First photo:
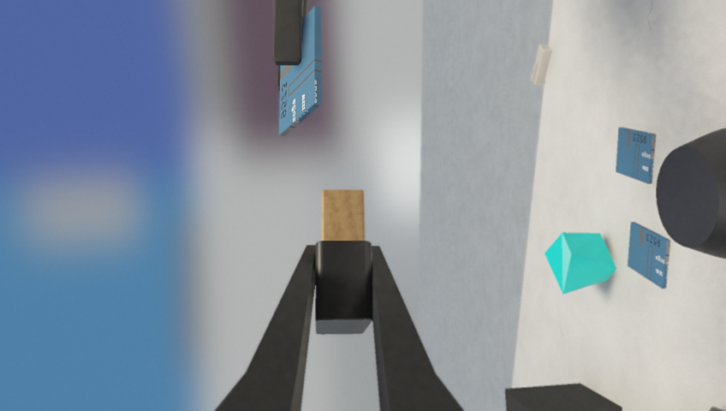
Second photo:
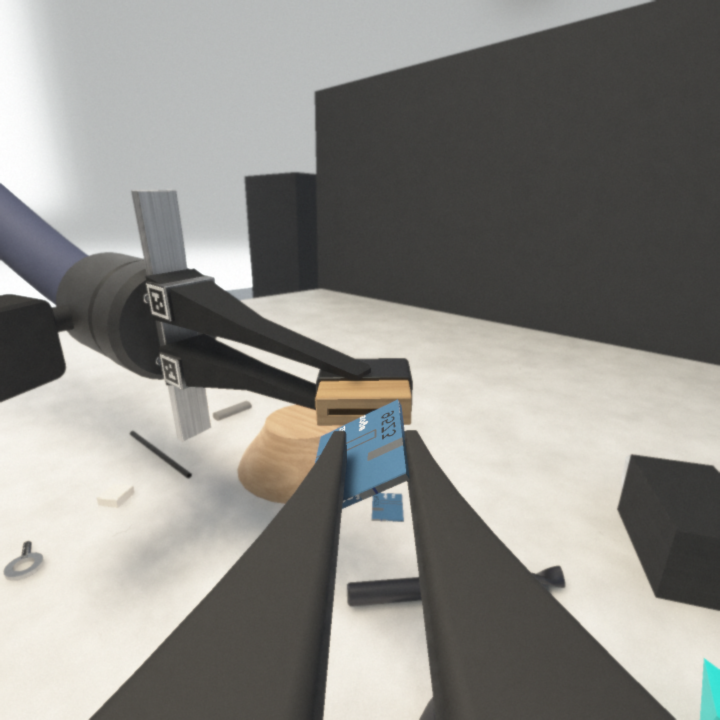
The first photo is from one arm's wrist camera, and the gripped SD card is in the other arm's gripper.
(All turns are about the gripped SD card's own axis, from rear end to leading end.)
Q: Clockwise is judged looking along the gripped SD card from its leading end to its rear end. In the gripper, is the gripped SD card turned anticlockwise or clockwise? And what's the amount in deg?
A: clockwise, 28°

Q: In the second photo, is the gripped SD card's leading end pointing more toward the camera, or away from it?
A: away
